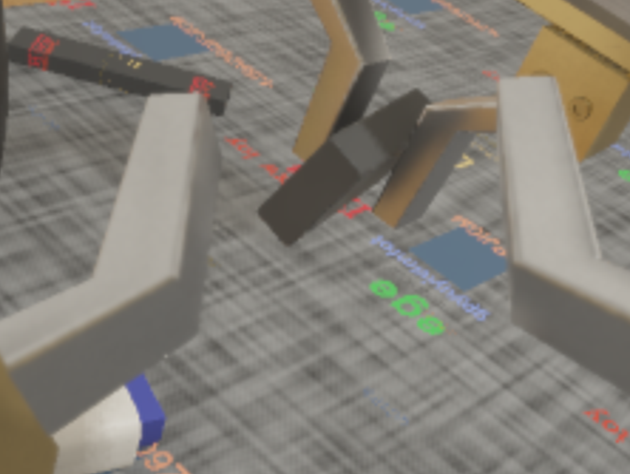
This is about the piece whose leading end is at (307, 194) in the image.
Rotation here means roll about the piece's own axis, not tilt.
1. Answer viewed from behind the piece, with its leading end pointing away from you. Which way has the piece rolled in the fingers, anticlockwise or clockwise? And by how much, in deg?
18.0 degrees anticlockwise
